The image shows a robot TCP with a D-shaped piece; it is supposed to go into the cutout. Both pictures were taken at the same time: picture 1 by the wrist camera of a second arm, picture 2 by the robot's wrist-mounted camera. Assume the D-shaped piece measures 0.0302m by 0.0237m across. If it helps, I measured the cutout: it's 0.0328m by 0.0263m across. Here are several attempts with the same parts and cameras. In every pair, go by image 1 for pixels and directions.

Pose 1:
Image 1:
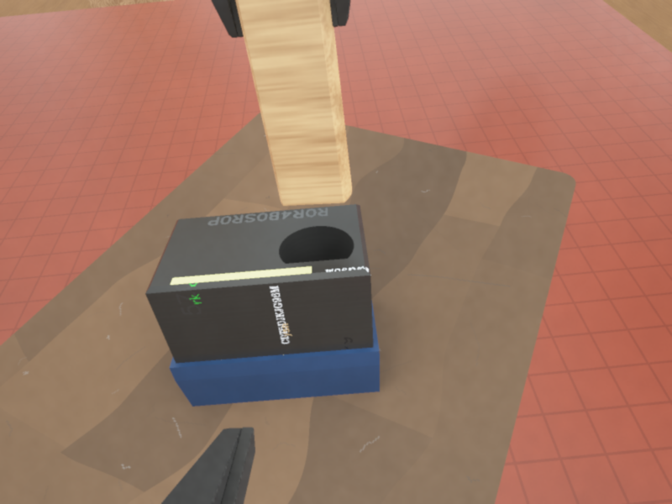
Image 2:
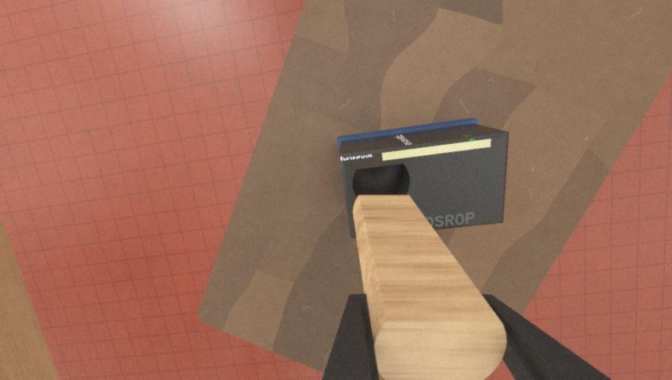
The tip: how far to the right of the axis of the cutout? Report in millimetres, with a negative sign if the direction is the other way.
2.6
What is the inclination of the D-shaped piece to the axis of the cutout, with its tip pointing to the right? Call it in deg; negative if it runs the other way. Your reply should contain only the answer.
3
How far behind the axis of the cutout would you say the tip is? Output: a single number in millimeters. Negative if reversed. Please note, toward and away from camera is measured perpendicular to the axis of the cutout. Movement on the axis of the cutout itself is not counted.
7.0
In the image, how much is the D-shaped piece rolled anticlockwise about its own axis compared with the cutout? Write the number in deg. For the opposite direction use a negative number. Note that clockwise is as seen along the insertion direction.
-8
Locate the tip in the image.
(316, 193)
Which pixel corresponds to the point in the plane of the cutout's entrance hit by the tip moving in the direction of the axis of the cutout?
(321, 237)
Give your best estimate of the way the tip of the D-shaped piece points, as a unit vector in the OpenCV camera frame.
[0.12, 0.79, 0.60]

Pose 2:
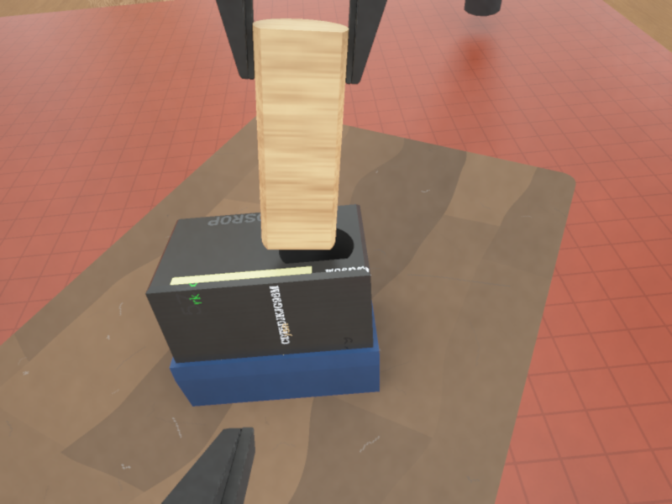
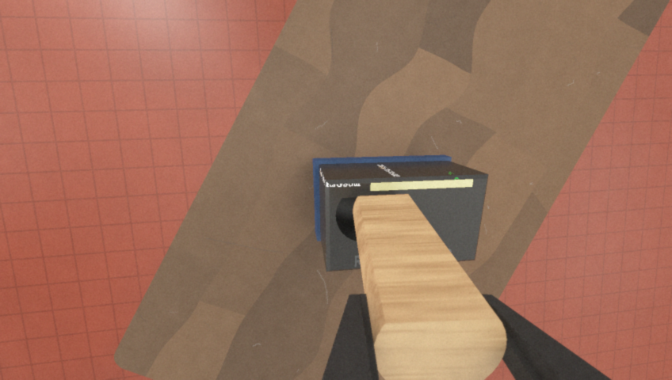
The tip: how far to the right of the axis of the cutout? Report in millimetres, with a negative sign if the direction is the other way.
-6.8
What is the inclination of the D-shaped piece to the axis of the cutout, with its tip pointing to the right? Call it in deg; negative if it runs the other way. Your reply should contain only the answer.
-8
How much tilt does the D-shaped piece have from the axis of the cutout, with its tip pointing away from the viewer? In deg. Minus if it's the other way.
-2
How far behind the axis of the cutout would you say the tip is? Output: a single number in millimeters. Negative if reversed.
-4.4
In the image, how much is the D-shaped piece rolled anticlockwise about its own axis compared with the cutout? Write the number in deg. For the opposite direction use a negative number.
3
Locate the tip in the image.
(298, 237)
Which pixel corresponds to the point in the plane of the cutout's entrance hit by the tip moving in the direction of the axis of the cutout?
(301, 255)
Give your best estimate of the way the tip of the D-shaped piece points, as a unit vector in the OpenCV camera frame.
[-0.06, 0.83, 0.56]

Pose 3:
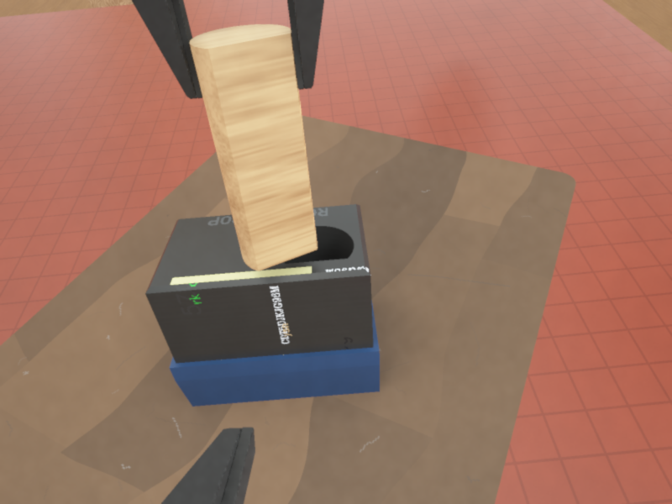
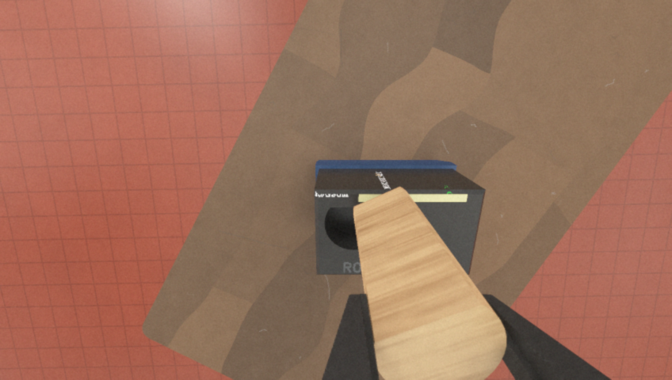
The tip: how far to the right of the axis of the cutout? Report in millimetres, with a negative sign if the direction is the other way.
-15.1
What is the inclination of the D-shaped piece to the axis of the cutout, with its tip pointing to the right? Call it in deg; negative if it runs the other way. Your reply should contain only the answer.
0
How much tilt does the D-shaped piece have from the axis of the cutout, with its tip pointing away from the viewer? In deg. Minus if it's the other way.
0
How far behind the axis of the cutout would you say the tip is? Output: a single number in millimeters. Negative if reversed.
-10.1
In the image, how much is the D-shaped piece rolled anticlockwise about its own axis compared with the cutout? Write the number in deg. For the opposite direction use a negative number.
26
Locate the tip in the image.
(279, 248)
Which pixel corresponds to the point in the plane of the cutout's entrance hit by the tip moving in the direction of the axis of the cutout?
(283, 266)
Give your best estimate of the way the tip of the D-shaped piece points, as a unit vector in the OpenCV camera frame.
[0.07, 0.79, 0.60]

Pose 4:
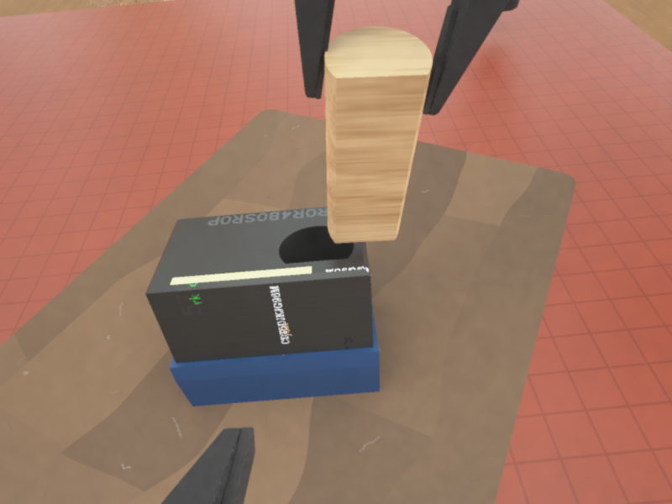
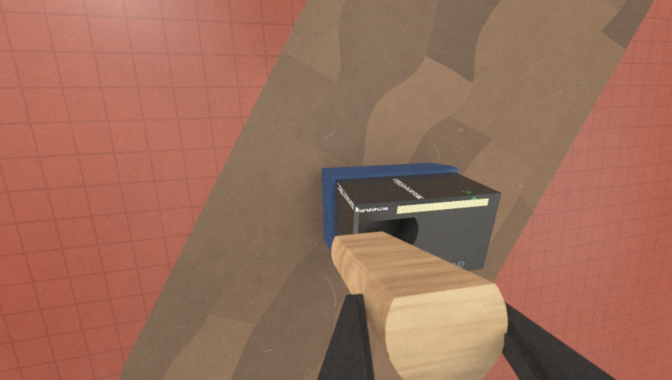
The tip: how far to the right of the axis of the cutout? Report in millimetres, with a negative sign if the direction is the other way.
20.9
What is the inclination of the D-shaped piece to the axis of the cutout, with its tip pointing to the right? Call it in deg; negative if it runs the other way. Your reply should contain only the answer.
-3
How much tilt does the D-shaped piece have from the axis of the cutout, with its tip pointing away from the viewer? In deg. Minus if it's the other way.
20
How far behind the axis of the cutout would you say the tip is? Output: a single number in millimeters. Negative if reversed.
1.6
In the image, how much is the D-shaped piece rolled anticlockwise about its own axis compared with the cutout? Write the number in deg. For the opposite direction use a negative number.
1
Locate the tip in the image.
(363, 225)
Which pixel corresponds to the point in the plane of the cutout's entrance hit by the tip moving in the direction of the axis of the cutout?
(363, 240)
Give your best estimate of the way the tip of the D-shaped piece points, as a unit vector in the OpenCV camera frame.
[-0.01, 0.54, 0.84]

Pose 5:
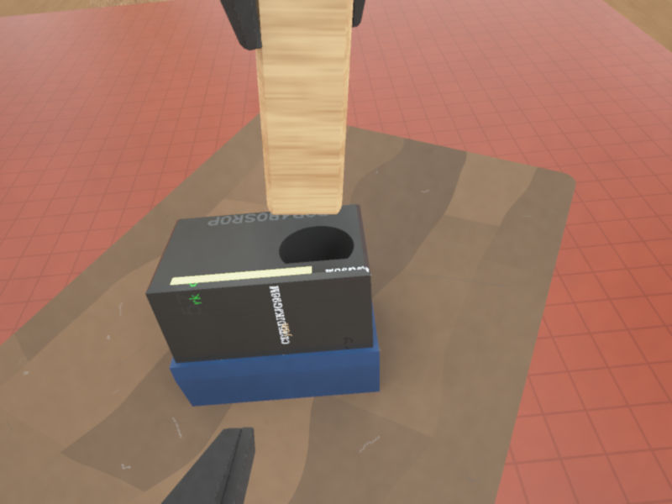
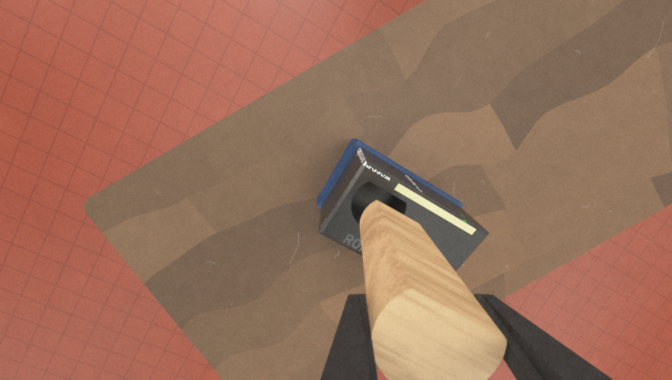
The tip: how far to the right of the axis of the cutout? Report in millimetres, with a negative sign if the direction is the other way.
-2.4
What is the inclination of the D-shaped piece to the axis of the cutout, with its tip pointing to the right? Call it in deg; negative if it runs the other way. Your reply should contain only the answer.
-6
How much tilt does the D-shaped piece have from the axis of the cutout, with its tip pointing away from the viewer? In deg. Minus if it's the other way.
5
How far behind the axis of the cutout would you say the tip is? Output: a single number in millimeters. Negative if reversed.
0.5
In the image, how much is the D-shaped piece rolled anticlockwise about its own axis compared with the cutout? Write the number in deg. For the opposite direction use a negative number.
2
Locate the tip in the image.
(304, 201)
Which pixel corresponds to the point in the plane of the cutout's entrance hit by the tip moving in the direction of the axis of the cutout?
(310, 247)
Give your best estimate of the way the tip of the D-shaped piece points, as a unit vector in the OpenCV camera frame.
[-0.04, 0.75, 0.66]

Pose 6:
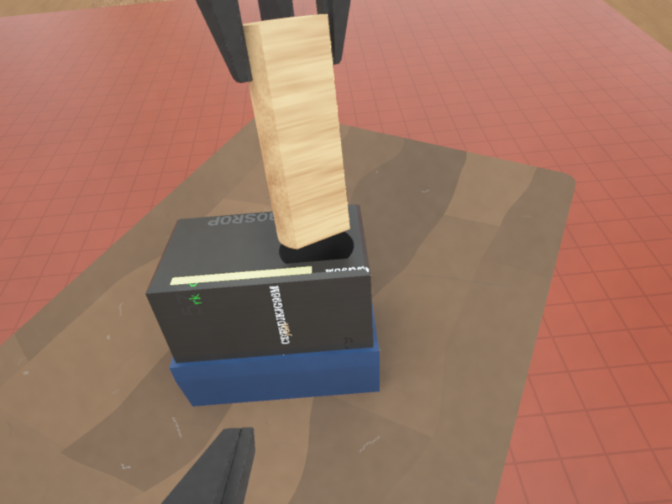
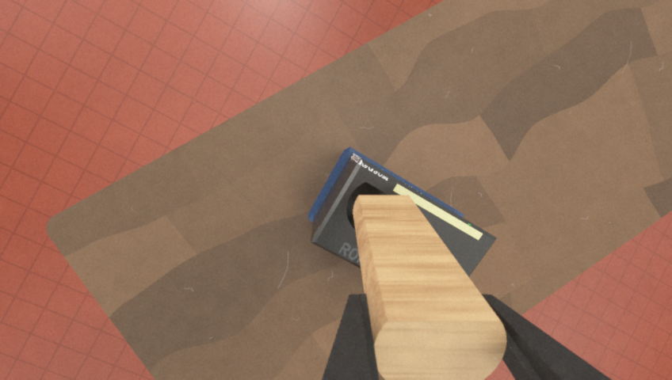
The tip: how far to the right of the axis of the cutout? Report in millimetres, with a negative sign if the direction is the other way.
-0.2
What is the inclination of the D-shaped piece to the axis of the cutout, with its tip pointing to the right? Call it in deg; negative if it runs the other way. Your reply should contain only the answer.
1
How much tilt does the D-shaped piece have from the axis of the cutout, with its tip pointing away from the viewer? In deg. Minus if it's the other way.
-8
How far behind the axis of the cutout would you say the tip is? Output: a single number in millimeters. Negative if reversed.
-2.1
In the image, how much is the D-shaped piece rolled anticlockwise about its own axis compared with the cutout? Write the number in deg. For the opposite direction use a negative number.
30
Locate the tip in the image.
(313, 231)
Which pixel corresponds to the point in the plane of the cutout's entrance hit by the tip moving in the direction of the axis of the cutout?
(316, 250)
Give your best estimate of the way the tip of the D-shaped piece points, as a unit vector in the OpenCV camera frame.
[0.11, 0.87, 0.49]
